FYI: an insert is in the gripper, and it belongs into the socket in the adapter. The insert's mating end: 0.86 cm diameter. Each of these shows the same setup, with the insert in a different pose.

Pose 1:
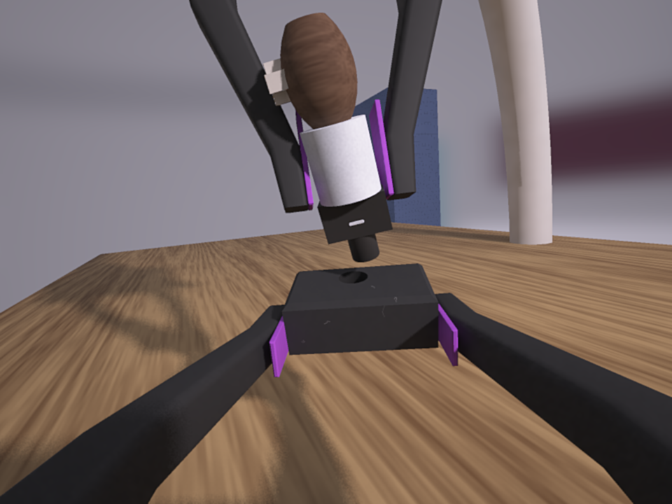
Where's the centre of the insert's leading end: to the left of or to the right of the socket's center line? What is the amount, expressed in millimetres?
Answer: 4.5 mm right

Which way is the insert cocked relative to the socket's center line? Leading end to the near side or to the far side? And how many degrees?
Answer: 3° to the far side

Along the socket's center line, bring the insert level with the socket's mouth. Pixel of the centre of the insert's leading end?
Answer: (367, 274)

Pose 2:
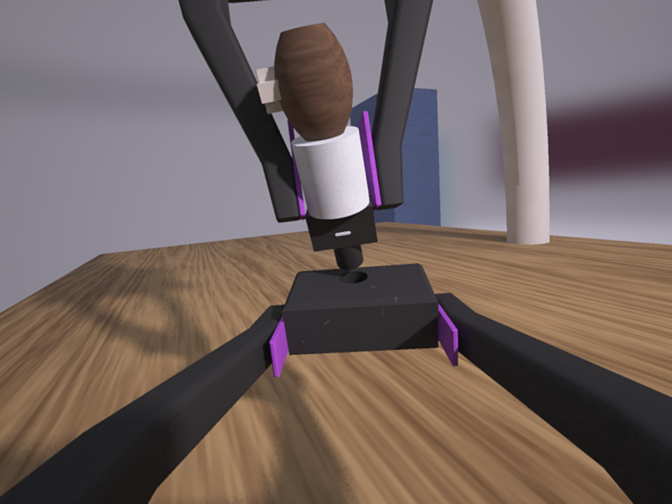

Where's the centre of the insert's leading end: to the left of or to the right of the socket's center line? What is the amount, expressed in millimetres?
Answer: 0.5 mm left

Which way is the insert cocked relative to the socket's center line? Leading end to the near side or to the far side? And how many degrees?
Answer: 10° to the far side

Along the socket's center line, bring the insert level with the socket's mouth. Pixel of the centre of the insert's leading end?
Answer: (351, 273)

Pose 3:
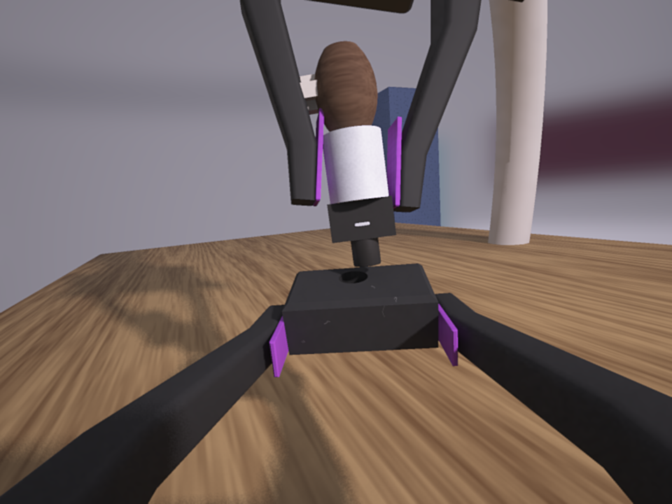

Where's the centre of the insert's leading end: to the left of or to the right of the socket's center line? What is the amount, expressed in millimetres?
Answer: 4.7 mm right

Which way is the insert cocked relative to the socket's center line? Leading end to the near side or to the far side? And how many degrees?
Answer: 15° to the near side

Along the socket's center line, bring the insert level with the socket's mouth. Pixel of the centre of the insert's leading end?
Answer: (368, 274)

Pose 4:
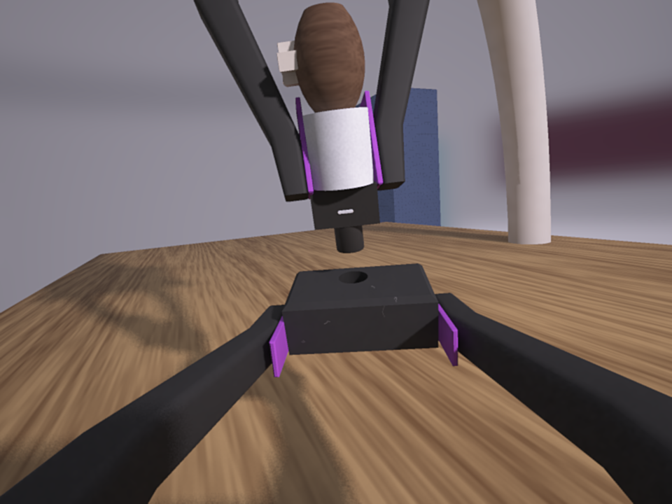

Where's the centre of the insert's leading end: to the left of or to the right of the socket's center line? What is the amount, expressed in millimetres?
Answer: 0.1 mm left

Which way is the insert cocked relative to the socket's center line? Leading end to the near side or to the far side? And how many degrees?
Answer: 2° to the near side

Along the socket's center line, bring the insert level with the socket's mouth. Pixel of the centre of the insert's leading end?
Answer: (352, 274)

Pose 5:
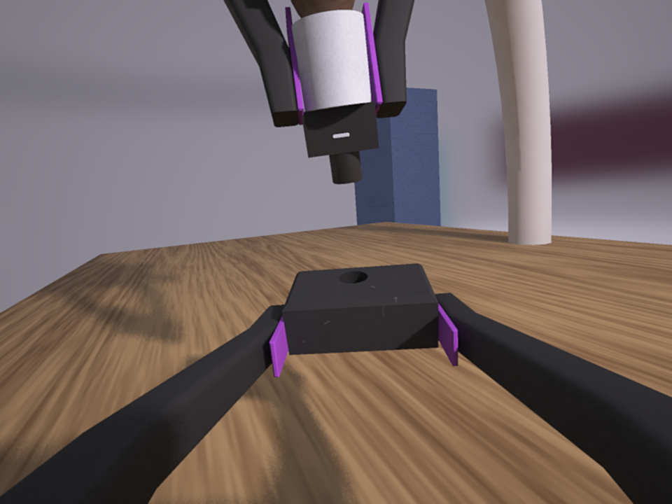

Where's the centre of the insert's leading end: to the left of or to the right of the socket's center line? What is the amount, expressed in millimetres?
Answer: 0.8 mm right

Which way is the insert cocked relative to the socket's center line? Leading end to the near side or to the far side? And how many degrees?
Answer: 0°

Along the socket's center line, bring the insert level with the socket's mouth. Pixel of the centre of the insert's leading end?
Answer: (355, 275)

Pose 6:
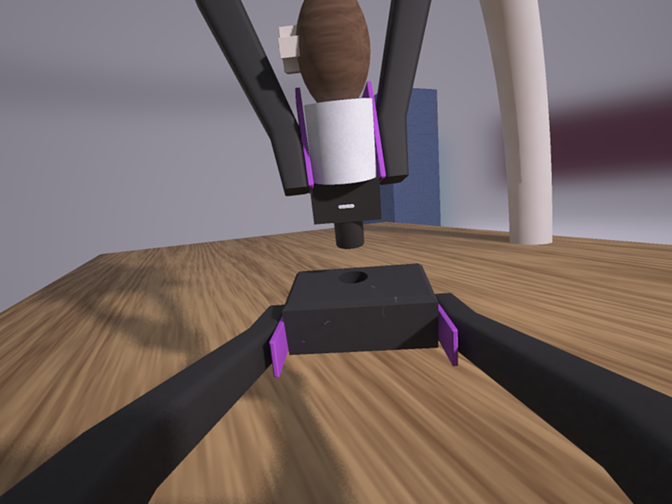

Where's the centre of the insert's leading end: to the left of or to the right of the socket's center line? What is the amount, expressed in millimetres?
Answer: 0.0 mm

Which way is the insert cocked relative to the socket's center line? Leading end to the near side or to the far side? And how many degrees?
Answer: 0°

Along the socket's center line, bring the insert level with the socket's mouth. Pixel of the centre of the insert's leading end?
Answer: (353, 277)

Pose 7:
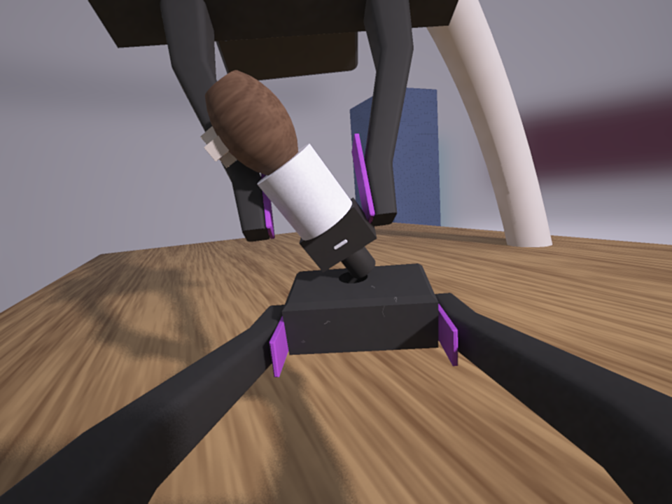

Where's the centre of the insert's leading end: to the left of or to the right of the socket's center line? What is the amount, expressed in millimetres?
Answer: 3.7 mm right

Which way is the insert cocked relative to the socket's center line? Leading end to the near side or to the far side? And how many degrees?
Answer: 5° to the far side

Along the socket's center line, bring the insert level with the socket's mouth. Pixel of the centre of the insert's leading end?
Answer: (365, 275)

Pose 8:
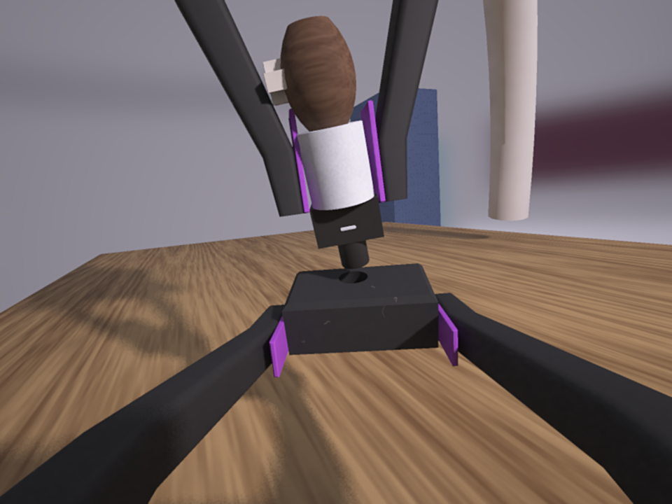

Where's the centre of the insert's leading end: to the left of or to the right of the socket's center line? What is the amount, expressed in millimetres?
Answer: 1.1 mm right

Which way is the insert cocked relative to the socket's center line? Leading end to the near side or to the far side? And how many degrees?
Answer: 1° to the far side

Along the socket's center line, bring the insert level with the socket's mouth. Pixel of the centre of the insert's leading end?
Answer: (357, 278)
